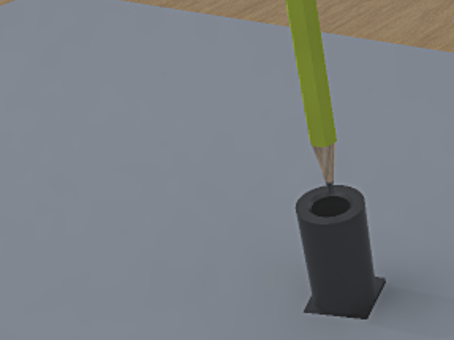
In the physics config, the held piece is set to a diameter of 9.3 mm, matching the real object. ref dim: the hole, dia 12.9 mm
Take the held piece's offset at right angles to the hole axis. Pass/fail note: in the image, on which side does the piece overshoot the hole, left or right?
Right
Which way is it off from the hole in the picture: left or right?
Right
